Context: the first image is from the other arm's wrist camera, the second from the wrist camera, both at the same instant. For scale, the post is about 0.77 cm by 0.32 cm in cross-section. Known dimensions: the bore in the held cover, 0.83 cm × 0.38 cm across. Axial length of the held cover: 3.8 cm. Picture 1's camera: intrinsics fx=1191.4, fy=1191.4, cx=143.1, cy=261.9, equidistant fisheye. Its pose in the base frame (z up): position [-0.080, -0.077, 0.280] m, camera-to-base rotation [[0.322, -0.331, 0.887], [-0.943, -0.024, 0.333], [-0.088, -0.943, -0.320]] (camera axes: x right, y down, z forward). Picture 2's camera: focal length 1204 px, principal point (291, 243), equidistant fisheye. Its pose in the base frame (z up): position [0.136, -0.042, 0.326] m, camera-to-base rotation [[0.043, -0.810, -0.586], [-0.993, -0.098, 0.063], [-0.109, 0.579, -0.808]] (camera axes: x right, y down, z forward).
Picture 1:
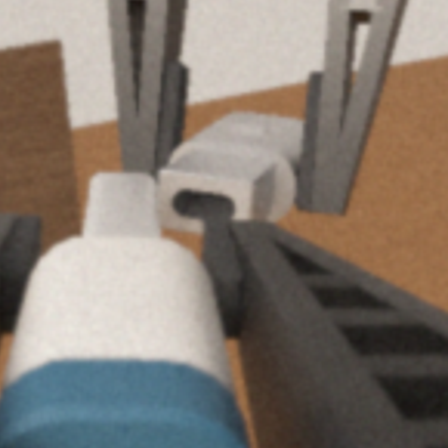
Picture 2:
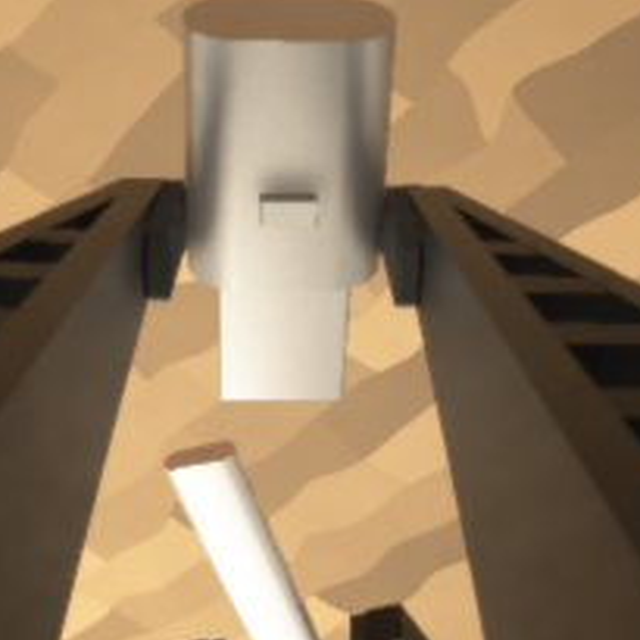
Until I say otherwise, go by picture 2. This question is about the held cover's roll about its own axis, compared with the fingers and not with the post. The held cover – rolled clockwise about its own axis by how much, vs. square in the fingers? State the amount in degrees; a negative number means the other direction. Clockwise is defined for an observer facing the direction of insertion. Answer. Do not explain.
-3
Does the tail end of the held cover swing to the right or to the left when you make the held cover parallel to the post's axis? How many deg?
left, 17 deg
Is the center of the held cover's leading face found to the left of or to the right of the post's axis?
right
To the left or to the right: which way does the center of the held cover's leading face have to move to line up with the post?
left
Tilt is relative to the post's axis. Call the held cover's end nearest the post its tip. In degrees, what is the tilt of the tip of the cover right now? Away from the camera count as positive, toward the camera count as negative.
+7°
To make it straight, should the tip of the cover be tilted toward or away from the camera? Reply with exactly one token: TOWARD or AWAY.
TOWARD
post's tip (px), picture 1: (123, 186)
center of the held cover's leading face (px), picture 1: (203, 205)
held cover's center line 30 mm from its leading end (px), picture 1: (256, 159)
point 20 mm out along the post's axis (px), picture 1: (124, 155)
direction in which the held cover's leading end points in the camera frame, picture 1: [-0.30, 0.27, -0.91]
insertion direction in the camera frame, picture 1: [0.01, 0.27, -0.96]
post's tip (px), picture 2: (199, 455)
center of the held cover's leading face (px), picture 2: (280, 377)
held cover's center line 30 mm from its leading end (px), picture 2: (287, 102)
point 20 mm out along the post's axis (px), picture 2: (127, 297)
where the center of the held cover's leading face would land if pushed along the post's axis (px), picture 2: (294, 414)
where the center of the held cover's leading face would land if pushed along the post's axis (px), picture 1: (206, 215)
